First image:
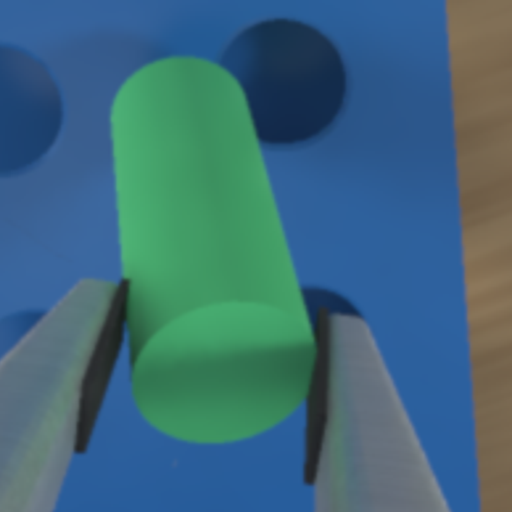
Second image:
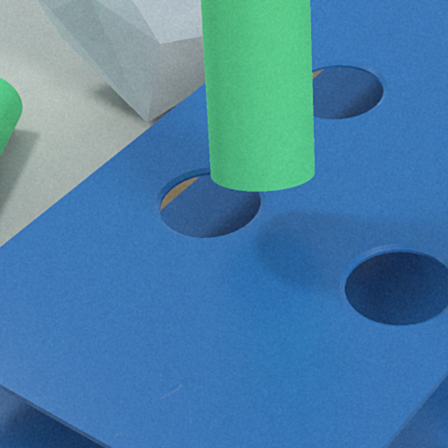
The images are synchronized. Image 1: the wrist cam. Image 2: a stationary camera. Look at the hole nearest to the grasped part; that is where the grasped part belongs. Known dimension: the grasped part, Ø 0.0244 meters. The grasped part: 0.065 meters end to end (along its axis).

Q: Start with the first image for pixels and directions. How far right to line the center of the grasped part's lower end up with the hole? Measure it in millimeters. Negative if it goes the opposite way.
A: 17.7
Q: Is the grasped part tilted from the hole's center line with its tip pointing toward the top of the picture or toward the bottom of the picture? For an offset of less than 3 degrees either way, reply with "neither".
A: Up
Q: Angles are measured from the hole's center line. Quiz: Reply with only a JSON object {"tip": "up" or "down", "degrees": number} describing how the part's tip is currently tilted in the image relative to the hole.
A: {"tip": "up", "degrees": 16}
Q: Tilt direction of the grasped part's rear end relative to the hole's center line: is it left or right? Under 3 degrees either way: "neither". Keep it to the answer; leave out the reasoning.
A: Right
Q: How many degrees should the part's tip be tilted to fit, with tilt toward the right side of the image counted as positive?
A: 11°
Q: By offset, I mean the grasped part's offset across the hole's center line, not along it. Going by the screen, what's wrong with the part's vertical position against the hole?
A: It's low
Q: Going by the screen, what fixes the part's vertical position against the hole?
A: Bring it higher
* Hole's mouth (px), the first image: (281, 83)
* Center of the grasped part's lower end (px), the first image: (180, 116)
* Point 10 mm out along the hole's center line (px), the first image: (279, 97)
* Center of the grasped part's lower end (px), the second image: (262, 173)
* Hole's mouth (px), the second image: (209, 201)
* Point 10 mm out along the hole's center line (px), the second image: (205, 170)
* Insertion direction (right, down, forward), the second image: [0.06, 0.74, 0.67]
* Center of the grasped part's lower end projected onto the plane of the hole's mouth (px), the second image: (268, 225)
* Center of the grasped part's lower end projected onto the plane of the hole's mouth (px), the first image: (190, 93)
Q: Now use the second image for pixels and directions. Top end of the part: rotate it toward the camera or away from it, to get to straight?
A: Toward
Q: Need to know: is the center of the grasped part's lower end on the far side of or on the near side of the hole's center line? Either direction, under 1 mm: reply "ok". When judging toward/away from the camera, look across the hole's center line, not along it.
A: Near side
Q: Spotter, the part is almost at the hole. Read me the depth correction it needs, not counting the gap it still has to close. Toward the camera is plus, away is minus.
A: -11.7 mm
